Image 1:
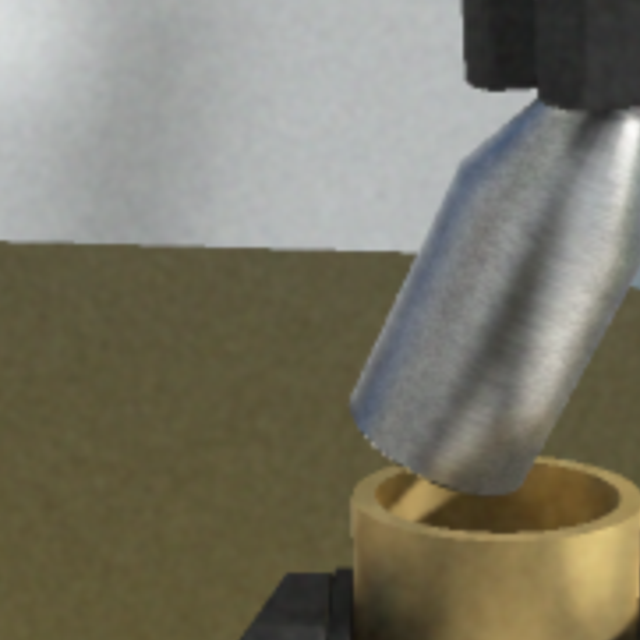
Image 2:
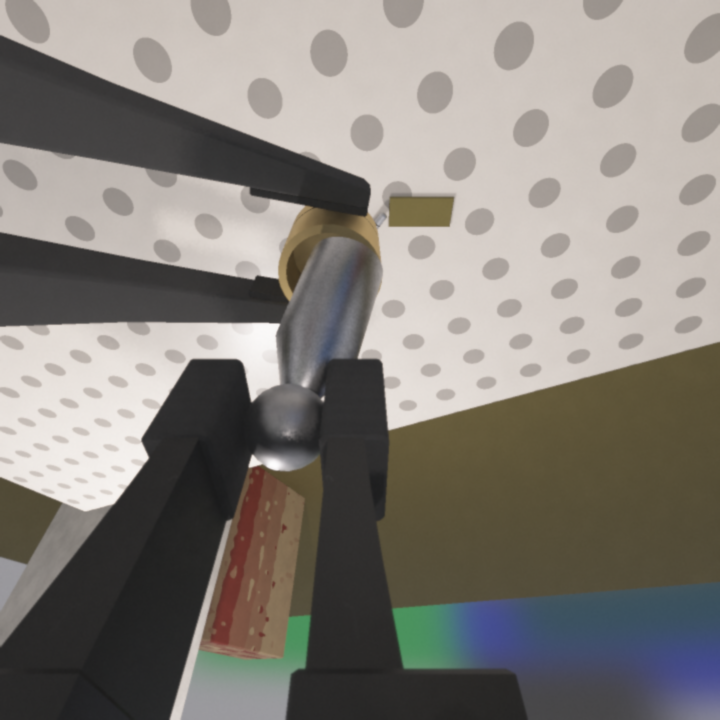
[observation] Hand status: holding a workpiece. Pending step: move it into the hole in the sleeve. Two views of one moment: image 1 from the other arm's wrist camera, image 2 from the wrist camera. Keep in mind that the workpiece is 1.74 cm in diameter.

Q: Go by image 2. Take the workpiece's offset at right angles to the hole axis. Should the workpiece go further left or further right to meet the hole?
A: left
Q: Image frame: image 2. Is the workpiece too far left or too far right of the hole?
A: right
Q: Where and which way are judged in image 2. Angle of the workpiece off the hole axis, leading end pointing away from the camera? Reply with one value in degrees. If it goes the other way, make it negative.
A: -24
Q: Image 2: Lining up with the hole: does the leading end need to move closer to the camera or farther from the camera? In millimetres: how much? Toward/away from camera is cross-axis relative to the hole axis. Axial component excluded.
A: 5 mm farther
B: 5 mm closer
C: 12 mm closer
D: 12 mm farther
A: A
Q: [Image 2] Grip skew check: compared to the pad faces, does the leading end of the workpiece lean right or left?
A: right
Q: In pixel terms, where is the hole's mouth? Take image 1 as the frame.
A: (497, 493)
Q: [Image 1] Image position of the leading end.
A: (435, 442)
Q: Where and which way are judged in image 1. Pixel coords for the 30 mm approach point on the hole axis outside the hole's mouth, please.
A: (504, 149)
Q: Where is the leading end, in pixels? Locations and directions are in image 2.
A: (347, 264)
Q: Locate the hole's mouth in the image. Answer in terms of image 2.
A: (330, 276)
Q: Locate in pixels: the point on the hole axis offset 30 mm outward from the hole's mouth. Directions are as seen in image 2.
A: (320, 347)
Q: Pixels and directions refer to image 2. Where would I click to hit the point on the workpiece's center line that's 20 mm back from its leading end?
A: (322, 333)
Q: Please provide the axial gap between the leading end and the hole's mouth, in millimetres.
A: 4
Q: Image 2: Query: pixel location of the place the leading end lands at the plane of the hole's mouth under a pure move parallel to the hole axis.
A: (347, 258)
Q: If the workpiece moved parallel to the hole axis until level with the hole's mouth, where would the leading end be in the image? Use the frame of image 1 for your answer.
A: (435, 482)
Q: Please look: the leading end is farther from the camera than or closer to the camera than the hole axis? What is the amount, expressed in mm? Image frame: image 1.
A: 3 mm farther
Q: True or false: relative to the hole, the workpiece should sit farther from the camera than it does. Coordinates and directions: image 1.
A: False
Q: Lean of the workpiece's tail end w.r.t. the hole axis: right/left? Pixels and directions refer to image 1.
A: right
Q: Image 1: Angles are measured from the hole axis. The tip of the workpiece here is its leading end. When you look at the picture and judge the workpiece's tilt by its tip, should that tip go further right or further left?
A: The tip should go further right.
